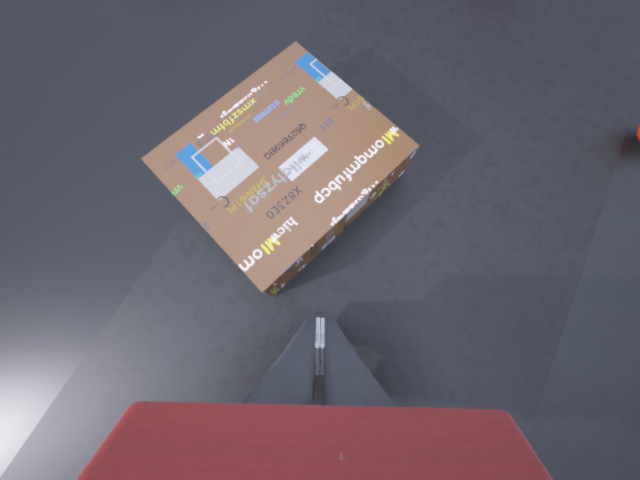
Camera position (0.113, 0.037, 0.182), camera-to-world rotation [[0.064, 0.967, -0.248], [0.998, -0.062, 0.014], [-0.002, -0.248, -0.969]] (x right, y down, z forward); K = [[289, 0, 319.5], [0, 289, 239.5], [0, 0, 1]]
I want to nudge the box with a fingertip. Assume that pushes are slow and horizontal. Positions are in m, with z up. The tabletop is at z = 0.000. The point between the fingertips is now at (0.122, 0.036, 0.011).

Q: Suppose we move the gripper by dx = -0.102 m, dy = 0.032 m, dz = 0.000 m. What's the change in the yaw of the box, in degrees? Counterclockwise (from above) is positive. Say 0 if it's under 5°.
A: 20

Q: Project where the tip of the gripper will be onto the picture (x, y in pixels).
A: (358, 165)
